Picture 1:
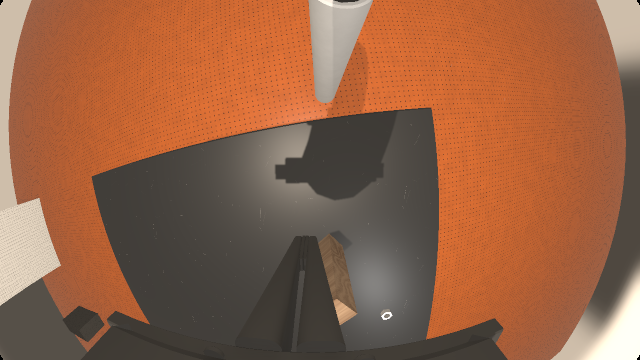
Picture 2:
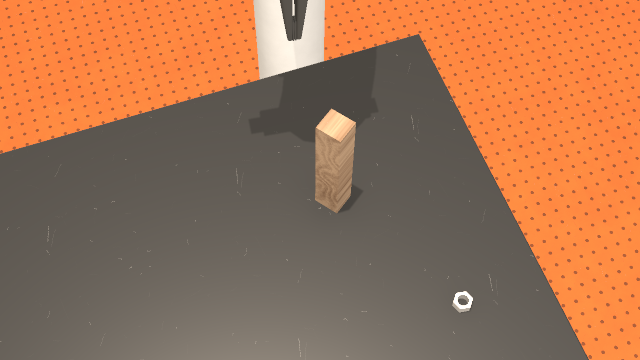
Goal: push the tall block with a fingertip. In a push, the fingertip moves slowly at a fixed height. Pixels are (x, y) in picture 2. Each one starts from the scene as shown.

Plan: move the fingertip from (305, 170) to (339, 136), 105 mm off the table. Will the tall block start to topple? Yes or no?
Yes

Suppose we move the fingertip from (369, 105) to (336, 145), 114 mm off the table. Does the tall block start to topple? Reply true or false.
true
